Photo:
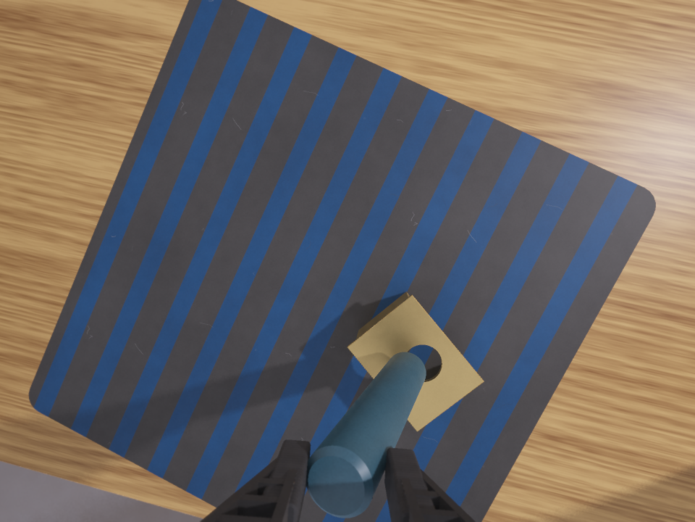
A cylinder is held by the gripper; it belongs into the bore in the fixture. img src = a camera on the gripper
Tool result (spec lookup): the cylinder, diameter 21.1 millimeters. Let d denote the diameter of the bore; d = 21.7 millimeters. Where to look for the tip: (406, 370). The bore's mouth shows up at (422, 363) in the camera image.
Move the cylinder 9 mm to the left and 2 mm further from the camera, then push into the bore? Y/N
No. That move goes the wrong way. Swing the cylinder's rear end 13 deg to the right and 4 deg further from the camera, pivoting on its tip. Shift the cylinder 9 mm to the right and 2 mm further from the camera. Then guide it straight in.
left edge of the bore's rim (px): (403, 366)
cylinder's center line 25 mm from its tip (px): (397, 386)
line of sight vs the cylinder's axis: 20 deg
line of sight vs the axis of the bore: 18 deg
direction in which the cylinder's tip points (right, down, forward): [0.32, -0.05, 0.95]
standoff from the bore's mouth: 14 mm
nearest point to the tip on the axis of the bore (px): (424, 371)
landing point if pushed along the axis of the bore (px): (405, 362)
